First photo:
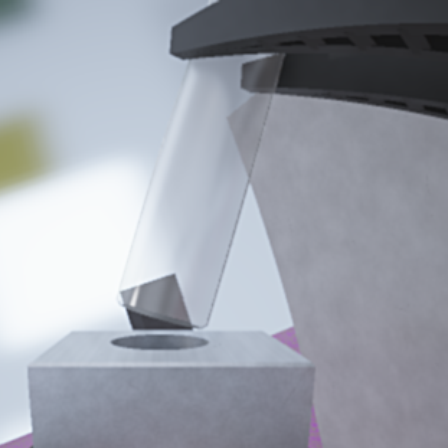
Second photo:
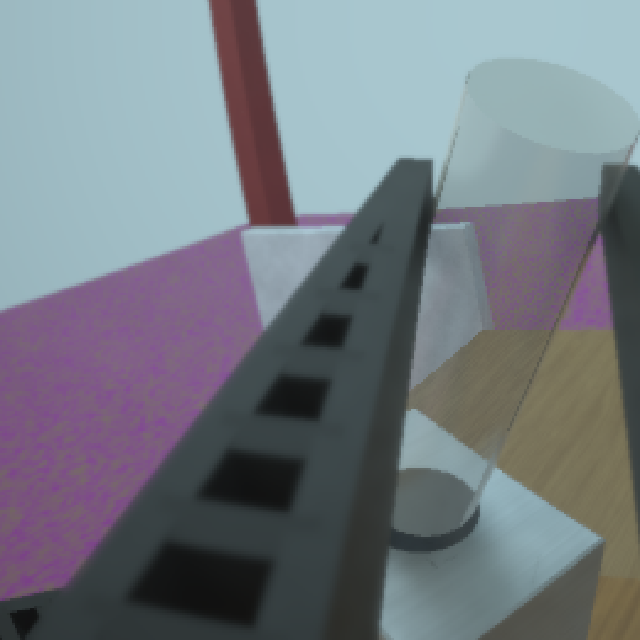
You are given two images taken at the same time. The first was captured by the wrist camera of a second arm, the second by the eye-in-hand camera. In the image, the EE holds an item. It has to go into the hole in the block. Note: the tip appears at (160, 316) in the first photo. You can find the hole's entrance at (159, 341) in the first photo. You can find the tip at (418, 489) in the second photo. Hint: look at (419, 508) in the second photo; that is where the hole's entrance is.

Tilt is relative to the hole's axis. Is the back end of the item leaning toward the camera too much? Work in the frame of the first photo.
No
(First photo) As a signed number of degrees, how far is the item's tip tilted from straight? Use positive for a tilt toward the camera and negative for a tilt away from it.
+2.8°
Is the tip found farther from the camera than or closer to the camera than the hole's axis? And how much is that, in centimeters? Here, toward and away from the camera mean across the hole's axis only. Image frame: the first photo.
0.0 cm
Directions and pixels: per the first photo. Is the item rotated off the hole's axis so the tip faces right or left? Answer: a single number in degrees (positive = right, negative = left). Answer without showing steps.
-16.1
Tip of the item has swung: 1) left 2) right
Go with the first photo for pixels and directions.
1
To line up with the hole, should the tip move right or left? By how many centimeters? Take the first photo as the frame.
0.0 cm
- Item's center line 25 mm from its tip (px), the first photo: (194, 201)
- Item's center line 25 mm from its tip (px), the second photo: (450, 401)
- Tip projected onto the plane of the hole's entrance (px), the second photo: (419, 508)
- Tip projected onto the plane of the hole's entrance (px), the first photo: (160, 341)
